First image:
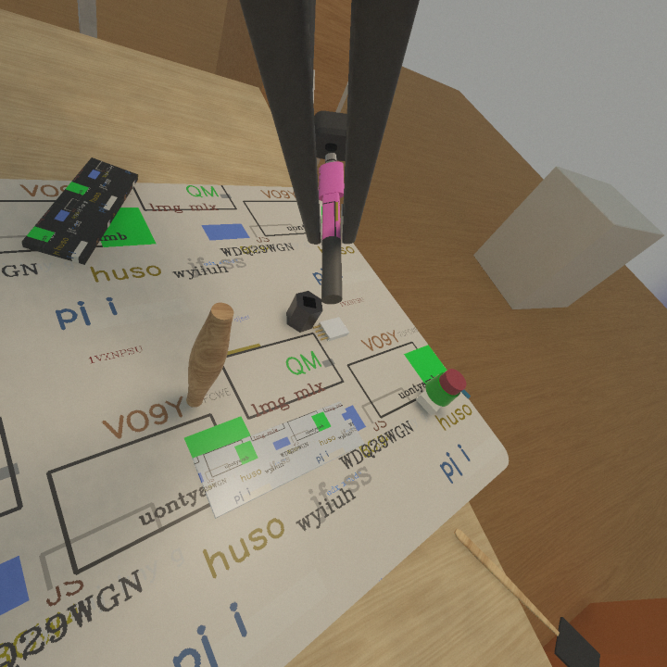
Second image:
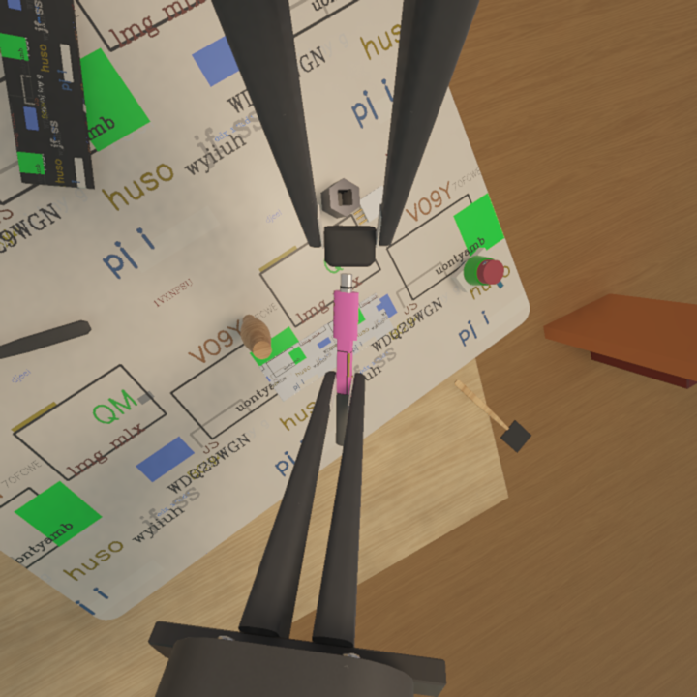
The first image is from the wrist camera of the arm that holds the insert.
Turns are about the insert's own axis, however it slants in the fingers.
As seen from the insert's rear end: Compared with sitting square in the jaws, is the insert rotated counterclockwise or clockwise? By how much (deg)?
12° counterclockwise
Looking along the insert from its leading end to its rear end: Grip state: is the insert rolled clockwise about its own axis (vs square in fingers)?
yes
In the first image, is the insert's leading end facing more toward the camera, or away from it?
away
